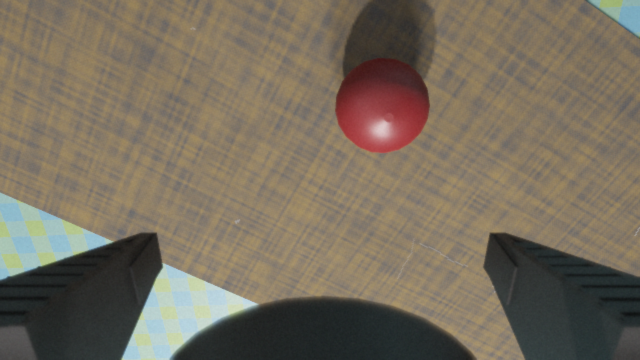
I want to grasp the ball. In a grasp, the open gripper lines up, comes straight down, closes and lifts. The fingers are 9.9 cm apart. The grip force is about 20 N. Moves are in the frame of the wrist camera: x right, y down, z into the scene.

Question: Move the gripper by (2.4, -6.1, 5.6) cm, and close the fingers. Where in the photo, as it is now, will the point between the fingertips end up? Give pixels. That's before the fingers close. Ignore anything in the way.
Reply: (376, 90)

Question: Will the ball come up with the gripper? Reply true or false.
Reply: true
